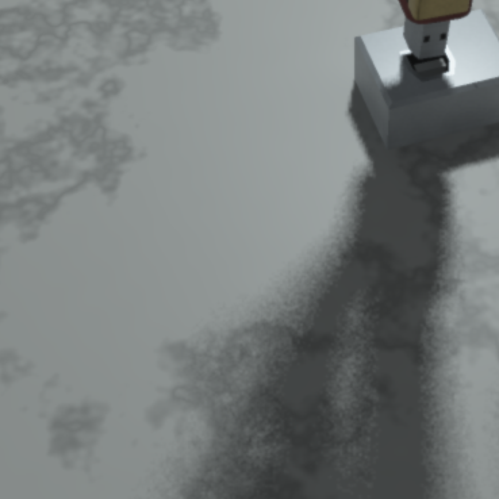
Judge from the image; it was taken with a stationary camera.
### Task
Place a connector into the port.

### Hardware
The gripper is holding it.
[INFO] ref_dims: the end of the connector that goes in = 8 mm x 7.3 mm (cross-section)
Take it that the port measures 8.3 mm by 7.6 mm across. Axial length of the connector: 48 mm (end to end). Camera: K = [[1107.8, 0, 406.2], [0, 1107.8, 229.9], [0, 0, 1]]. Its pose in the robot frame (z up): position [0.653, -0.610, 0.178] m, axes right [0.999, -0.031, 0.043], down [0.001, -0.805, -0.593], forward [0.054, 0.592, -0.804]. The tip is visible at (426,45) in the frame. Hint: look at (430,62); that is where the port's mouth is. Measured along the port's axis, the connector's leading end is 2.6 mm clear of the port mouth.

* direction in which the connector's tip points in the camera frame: [-0.09, 0.59, 0.81]
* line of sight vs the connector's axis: 46°
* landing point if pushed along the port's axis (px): (425,54)
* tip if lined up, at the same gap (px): (431,53)
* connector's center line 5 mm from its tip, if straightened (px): (427,27)

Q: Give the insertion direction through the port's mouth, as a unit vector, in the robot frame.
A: [0.00, 0.00, -1.00]

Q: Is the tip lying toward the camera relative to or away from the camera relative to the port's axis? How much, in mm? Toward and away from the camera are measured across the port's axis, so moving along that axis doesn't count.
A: away, 2 mm

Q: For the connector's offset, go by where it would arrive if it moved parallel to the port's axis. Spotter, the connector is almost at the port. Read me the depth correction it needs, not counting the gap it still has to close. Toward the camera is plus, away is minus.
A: +2 mm

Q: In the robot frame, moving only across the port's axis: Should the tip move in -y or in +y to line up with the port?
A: -y

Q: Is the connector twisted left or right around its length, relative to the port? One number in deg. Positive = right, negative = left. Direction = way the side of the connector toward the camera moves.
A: -3

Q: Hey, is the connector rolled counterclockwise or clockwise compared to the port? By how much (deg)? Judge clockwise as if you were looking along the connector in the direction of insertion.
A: clockwise, 3°

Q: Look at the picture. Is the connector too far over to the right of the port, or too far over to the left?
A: left

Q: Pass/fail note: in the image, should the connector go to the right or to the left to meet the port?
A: To the right

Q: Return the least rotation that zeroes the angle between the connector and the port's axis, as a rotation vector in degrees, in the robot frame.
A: [0, -3, 0]

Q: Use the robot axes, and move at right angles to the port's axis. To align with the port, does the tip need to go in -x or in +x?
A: +x
